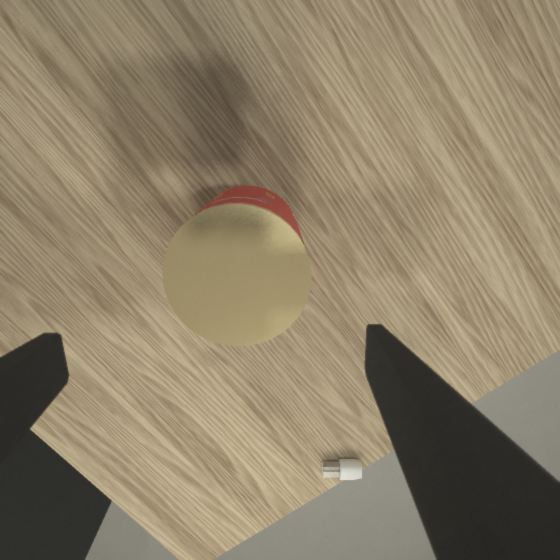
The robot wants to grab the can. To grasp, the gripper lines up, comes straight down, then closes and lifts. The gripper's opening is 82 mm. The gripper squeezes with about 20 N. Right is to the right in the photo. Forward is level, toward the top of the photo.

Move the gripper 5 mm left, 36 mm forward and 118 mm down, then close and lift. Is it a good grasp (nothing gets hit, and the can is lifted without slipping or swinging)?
No
